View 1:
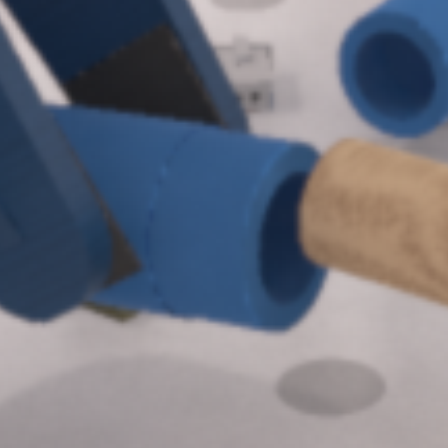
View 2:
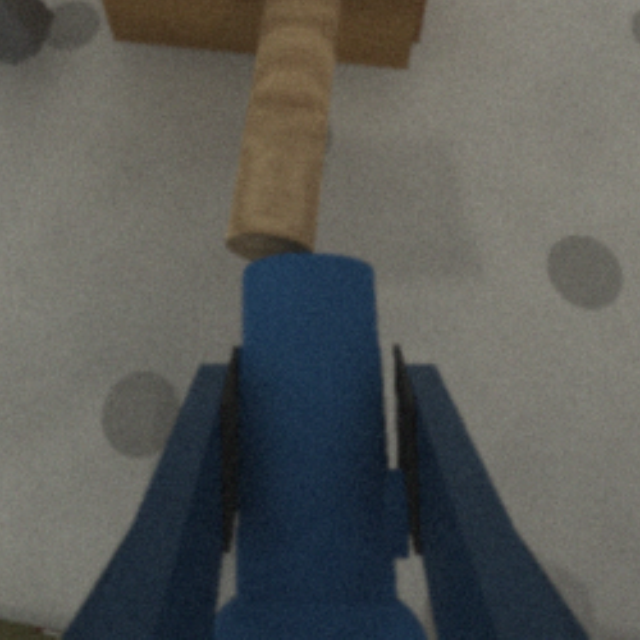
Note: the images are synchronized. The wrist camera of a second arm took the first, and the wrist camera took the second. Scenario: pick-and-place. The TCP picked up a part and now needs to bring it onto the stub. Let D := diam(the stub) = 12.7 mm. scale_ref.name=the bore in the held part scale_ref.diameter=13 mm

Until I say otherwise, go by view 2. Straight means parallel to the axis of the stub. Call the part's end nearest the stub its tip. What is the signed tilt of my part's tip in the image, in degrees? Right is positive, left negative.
-8°

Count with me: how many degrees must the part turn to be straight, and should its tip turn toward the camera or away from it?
4 degrees, away from the camera.

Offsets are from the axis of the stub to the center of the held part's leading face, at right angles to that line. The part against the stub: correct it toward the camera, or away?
toward the camera

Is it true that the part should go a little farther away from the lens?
No

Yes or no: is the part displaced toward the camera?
No

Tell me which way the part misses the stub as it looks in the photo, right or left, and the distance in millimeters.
Right, 5.8 millimeters

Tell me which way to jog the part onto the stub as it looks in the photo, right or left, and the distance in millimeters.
Left, 5.8 millimeters

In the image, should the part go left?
Yes
